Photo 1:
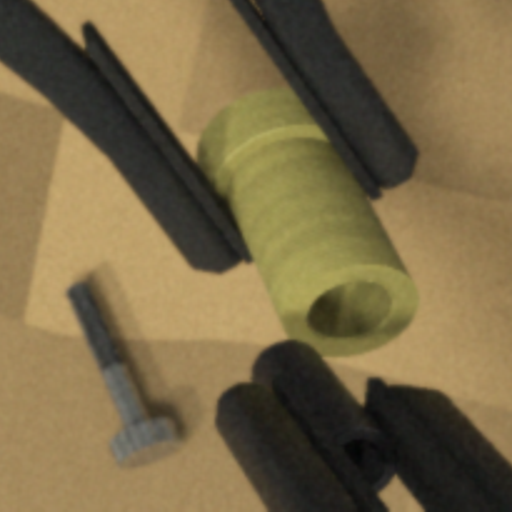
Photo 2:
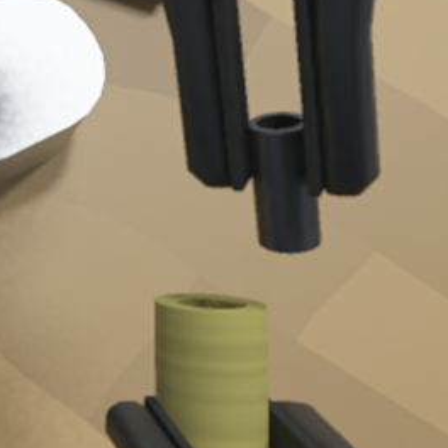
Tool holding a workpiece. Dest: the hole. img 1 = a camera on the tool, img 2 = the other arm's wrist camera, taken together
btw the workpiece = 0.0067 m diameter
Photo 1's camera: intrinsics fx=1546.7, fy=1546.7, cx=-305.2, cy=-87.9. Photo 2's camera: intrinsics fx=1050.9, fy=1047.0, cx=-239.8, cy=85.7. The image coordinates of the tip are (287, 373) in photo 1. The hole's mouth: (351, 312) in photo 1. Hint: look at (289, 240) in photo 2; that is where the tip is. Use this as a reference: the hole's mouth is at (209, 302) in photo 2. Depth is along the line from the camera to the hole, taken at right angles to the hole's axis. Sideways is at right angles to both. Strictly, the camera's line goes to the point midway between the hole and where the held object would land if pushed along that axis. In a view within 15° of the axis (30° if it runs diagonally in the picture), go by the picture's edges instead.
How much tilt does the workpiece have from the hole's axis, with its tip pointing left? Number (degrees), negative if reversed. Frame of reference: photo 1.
9
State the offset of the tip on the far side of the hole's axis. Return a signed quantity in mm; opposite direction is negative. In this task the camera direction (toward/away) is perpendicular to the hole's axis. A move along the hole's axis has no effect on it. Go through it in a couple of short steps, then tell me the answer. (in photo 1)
Photo 1: tip at (287, 373), hole at (351, 312)
Photo 2: tip at (289, 240), hole at (209, 302)
Let g be the gap along the axis, d the offset away from photo 1's camera, and s the offset to the right in photo 1
s ≈ -7.5 mm
In photo 1 it looks 3.0 mm out along the axis: 0.78 g + 0.62 d + 0.02 s = 3.0
In photo 2 it looks 7.7 mm out along the axis: 0.99 g + 0.17 d - 0.04 s = 7.7
Solving: g = 8.4 mm, d = -5.5 mm
Answer: -5.5
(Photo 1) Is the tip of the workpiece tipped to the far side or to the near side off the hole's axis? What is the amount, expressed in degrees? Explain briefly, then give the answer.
If it were straight, the workpiece would be seen about 53° from end-on
It's seen about 34° from end-on
Its back end leans 53 - 34 = 19° to the near side, so its tip points to the far side
Answer: far side, 19 degrees
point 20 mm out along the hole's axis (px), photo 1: (438, 493)
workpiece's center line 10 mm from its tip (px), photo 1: (332, 433)
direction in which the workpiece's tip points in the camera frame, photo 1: [0.00, -0.20, 0.98]
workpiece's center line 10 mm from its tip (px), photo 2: (282, 161)
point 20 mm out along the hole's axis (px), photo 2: (208, 139)
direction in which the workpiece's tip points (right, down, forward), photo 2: [0.22, 0.94, 0.27]
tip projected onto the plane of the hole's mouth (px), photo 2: (289, 313)
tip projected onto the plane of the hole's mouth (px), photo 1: (257, 302)
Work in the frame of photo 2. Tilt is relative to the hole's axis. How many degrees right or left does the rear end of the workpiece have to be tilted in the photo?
4° right.
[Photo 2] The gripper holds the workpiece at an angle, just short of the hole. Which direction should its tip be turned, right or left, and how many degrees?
Left, 4 degrees
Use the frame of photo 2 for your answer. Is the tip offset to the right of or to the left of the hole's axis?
right
